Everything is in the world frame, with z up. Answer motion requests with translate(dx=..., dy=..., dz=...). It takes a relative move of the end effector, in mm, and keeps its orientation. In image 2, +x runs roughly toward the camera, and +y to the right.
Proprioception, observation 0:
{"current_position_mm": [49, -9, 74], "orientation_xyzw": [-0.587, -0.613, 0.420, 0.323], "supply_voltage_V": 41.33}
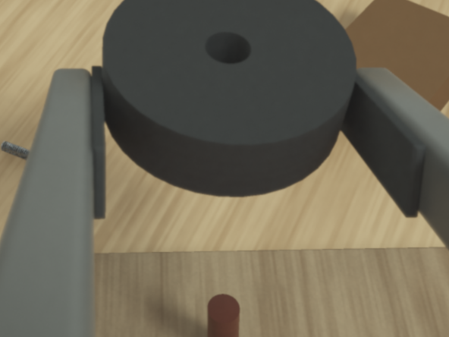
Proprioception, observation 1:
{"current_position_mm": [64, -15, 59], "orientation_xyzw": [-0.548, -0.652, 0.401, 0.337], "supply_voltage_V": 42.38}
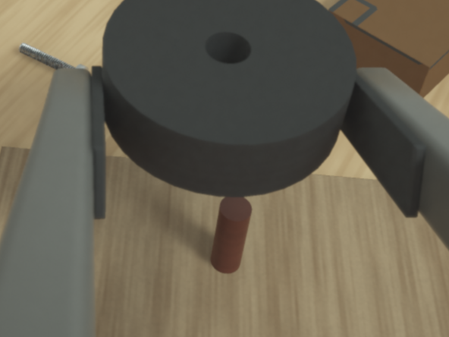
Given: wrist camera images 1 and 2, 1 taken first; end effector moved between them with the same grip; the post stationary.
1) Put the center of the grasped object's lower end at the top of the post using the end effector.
translate(dx=-1, dy=6, dz=-32)
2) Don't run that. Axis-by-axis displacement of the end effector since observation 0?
[15, -6, -15]
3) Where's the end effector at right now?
[64, -15, 59]
